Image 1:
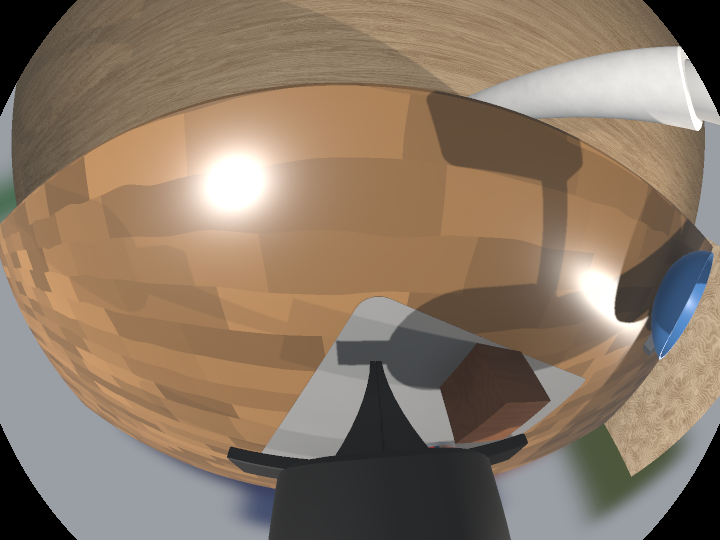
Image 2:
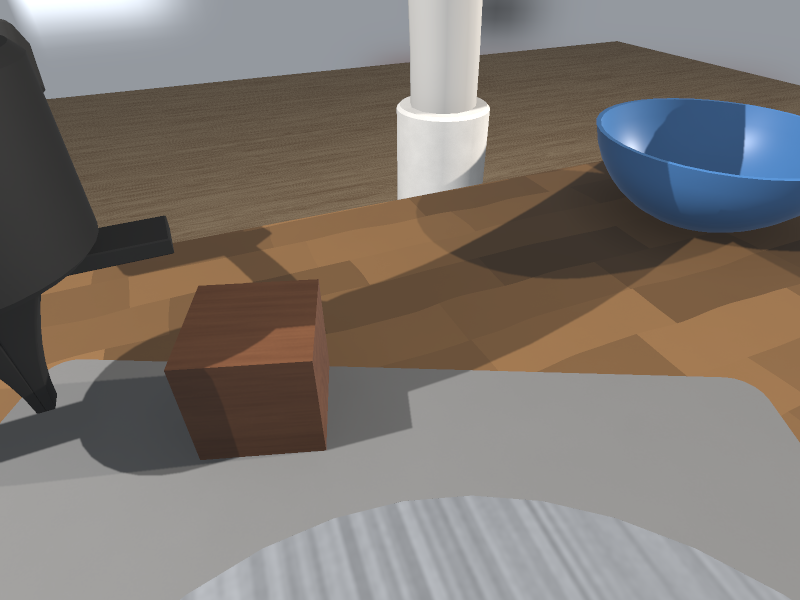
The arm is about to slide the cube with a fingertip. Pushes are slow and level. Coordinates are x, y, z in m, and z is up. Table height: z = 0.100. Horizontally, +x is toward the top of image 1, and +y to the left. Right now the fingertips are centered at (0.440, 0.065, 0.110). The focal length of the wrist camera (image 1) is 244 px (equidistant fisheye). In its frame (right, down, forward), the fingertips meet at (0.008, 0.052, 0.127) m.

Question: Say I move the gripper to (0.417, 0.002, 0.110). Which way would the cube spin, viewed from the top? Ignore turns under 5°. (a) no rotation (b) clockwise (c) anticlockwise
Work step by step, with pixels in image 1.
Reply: The push goes from (375, 364) to (468, 379).
In image 1, it goes mostly right.
The center of mass is at (493, 395). Projected to the push's height, it's at (486, 381).
The push's line passes through the center of mass.
Pushing right, through the center of mass, slides it with almost no turn.
Answer: a

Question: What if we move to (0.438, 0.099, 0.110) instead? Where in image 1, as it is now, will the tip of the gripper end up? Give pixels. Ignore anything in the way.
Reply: (314, 366)

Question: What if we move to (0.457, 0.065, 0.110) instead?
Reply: (376, 343)
